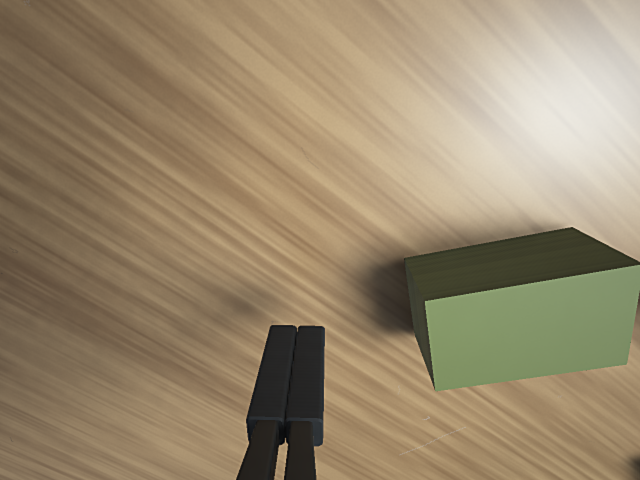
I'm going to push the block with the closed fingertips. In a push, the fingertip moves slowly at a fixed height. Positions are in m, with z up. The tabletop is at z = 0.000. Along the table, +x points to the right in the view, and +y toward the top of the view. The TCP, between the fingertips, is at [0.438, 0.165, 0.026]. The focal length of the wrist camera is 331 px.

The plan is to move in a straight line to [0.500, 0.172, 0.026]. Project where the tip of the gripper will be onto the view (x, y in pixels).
[467, 325]

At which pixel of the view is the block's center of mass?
[505, 306]

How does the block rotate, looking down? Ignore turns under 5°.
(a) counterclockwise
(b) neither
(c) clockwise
b

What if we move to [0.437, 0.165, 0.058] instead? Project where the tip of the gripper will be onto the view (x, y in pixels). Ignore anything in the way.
[284, 408]

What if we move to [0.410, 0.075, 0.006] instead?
[253, 447]

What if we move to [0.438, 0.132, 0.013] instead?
[301, 376]

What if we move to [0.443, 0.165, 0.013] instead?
[313, 316]

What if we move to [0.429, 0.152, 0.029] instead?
[275, 368]

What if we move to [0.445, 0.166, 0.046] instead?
[313, 375]

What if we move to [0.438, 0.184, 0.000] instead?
[301, 260]
